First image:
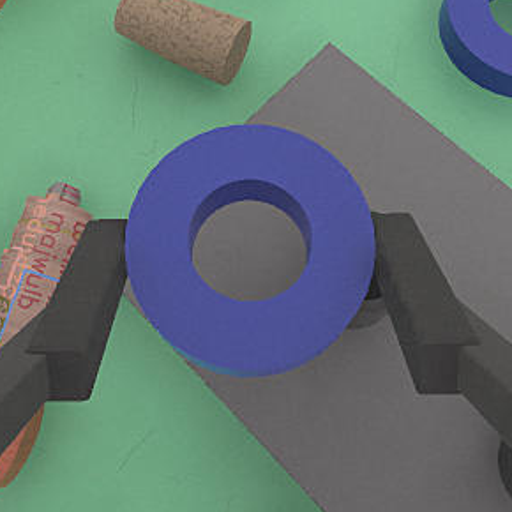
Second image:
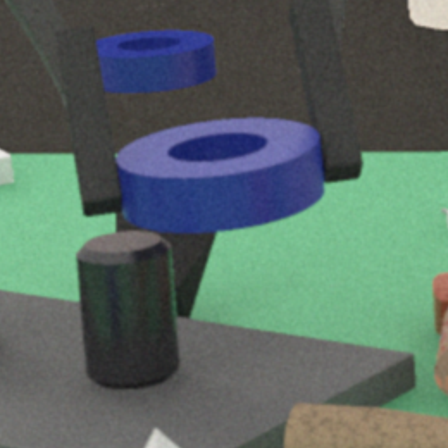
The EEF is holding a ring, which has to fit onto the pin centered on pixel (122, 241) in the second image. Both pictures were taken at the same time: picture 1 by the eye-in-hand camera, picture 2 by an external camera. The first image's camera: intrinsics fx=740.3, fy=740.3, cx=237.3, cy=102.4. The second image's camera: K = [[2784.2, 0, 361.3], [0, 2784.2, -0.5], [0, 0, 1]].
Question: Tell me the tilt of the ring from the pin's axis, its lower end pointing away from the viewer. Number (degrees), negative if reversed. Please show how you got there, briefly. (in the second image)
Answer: If it were straight, the ring would be seen about 75° from end-on
It's seen about 73° from end-on
Its top leans 75 - 73 = 2° toward the viewer, so its lower end points away from the viewer
So: 2
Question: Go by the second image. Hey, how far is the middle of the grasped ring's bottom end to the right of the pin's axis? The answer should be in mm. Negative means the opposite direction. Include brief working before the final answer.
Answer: Lower end at (224, 201), pin at (122, 241)
Gap along the axis ≈ 6.3 mm
Pushed straight on, it lands at (226, 229)
Its miss has a component of 104.1 px to the right
Scale that way ≈ 4.67 px/mm
Offset = 104.1 / 4.67 = 22.3 mm
So: 22.3
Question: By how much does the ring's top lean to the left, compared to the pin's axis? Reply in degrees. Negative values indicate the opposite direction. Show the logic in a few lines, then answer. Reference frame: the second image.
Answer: Lower end at (224, 201)
10 mm back along its center line: (218, 156)
If it were straight, that would be at (220, 156)
The difference has a component of 1.8 px to the left
At about 4.68 px/mm, that's 1.8 / 4.68 = 0.4 mm
Its top leans asin(0.4 / 10) = 2° that way, so its lower end points to the right
So: 2
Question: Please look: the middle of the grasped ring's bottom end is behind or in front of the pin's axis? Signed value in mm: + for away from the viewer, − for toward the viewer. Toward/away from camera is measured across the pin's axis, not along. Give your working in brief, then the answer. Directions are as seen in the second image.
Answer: The second image: lower end at (224, 201), pin at (122, 241)
The first image: lower end at (249, 255), pin at (364, 257)
Let g be the gap along the axis, d the offset away from the second image's camera, and s the offset to the right in the second image
s ≈ 22.3 mm
In the second image it looks 6.7 mm out along the axis: 0.96 g + 0.26 d - 0.01 s = 6.7
In the first image it looks -9.9 mm out along the axis: 0.23 g - 0.88 d - 0.4 s = -9.9
Solving: g = 6.5 mm, d = 2.8 mm
So: 2.8
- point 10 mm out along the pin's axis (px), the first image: (370, 246)
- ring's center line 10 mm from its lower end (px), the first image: (249, 241)
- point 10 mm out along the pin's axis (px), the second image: (118, 196)
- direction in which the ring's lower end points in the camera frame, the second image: [0.10, 0.97, 0.22]
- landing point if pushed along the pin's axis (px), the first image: (250, 262)
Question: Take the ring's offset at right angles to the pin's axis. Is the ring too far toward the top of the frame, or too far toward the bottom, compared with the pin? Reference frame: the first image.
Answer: Too far toward the bottom
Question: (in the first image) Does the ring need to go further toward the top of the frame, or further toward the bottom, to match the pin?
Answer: Further toward the top
